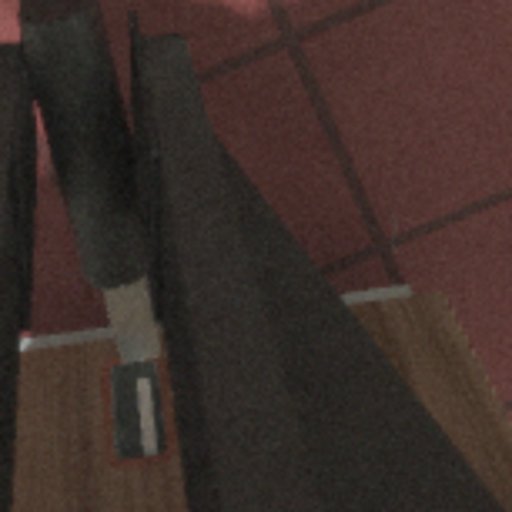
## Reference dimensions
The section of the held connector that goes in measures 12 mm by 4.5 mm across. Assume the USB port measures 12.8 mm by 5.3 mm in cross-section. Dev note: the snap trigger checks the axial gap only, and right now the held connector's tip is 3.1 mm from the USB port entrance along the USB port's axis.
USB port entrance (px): x=137, y=407
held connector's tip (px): x=138, y=323
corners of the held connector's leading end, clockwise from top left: x=116, y=292, x=153, y=284, x=162, y=357, x=122, y=366
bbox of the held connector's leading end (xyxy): [116, 284, 162, 366]
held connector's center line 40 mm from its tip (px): x=59, y=8
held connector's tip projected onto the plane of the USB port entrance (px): x=141, y=345
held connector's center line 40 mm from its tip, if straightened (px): x=97, y=2

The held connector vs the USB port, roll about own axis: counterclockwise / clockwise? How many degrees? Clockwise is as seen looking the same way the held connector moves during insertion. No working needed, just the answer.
0°

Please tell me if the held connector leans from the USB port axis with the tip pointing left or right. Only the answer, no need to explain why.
right

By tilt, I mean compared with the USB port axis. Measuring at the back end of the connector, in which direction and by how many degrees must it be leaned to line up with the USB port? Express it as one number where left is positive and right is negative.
-6°

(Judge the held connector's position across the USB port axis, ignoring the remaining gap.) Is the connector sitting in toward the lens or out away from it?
out

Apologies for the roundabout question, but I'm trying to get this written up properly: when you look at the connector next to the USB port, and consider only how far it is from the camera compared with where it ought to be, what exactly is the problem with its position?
It's too far from the camera
